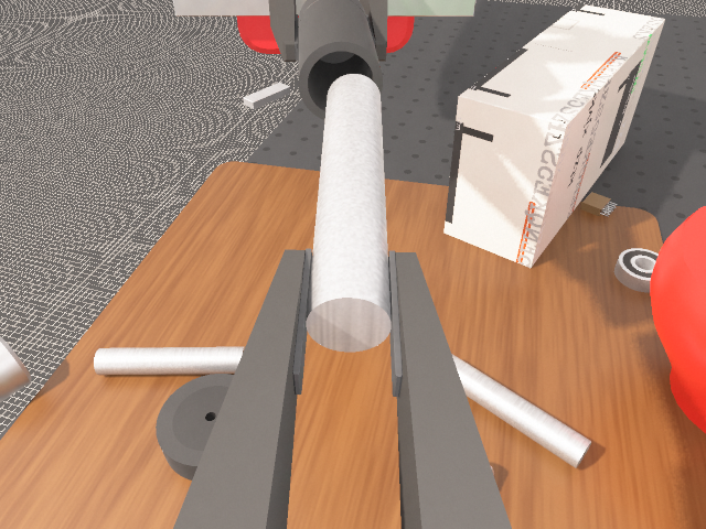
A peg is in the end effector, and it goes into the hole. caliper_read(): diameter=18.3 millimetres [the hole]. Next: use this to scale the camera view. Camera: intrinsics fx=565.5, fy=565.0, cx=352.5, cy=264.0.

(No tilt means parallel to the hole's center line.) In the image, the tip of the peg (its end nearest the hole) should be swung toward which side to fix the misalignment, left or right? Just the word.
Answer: left

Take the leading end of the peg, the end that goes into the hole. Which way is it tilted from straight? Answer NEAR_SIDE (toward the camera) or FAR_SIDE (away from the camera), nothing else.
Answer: NEAR_SIDE

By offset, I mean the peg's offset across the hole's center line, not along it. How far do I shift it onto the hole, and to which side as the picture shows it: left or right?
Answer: 2.8 mm to the left

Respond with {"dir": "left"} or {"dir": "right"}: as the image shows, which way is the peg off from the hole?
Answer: {"dir": "right"}
